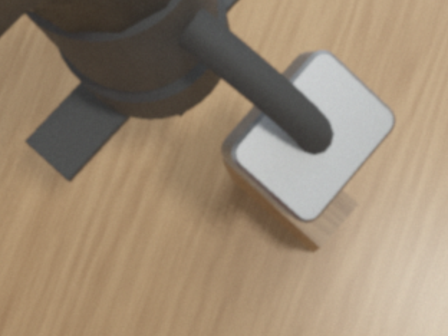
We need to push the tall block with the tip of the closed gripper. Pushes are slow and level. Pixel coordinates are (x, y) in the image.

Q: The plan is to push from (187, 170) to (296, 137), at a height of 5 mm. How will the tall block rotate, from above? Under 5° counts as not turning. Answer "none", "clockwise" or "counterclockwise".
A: clockwise
